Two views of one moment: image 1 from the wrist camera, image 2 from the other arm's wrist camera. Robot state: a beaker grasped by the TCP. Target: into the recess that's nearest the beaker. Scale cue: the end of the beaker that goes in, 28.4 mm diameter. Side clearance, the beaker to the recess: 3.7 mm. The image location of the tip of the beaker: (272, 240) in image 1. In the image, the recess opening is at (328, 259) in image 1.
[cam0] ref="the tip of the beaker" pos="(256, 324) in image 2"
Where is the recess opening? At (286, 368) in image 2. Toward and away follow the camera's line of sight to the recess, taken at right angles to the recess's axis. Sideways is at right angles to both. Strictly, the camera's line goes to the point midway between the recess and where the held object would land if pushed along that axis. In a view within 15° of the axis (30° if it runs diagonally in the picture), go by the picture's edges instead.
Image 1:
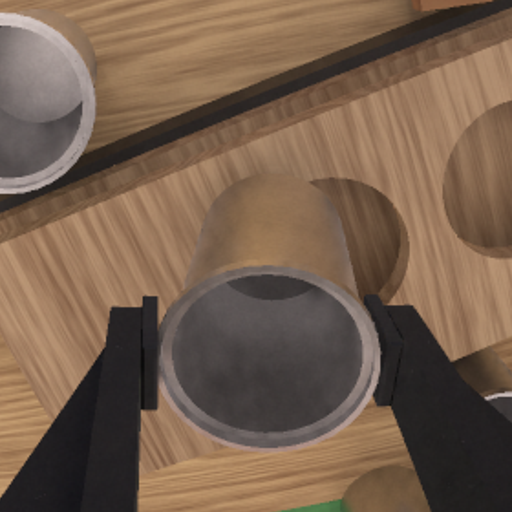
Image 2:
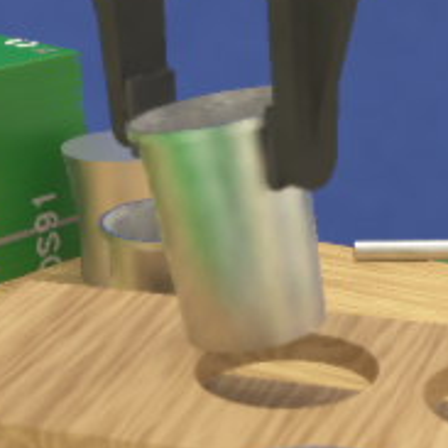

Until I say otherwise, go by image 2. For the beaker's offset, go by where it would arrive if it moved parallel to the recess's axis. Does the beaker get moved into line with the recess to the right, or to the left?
right
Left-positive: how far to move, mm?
-6 mm
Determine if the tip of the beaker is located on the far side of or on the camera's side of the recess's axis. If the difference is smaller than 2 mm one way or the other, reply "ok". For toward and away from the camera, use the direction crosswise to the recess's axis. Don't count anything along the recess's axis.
Far side
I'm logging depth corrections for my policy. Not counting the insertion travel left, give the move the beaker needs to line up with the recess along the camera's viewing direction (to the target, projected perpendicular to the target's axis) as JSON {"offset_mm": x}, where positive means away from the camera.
{"offset_mm": -13}
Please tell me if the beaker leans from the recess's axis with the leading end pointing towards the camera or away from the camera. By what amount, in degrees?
Towards, 3 deg
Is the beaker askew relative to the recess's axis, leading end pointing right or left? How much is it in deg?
Right, 9 deg
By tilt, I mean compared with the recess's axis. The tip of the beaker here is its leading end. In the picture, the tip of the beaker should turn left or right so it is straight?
left
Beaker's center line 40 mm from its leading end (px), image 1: (267, 353)
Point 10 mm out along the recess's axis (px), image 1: (338, 280)
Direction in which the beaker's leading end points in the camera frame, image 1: [0.18, -0.41, 0.89]
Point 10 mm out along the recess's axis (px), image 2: (286, 319)
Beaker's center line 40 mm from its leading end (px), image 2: (218, 126)
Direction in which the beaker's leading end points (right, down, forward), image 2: [0.18, 0.90, 0.41]
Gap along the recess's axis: 4 mm
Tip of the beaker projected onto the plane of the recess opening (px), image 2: (257, 342)
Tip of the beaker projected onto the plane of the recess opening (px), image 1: (269, 233)
